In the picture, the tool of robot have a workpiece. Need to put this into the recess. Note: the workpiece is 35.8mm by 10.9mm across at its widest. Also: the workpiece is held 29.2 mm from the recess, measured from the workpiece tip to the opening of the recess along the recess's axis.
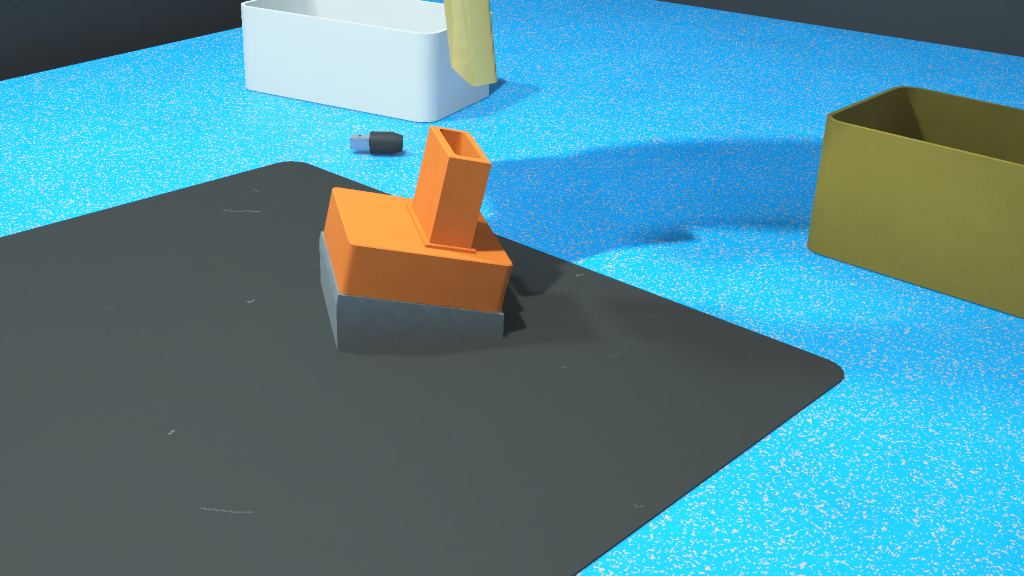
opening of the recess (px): [460, 143]
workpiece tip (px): [473, 74]
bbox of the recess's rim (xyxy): [440, 129, 480, 158]
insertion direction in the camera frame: [-0.24, 0.90, 0.36]
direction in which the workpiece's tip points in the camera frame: [0.09, 0.90, 0.44]
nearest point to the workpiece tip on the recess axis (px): [475, 76]
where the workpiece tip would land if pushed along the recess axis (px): [458, 140]
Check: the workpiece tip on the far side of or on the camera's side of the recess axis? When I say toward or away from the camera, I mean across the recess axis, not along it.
far side
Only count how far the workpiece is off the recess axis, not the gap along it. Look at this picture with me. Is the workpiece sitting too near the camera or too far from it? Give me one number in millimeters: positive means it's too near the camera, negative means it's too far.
-3.4 mm
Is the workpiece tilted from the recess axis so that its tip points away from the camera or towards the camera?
away
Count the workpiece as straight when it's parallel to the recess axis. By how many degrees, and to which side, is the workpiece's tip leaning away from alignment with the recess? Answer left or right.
19 degrees, right
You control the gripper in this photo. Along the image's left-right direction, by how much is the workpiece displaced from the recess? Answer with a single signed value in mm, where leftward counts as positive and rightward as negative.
+1.0 mm
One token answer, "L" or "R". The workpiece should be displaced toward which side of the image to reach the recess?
R
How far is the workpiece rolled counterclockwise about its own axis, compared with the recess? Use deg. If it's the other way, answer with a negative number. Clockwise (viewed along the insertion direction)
+3
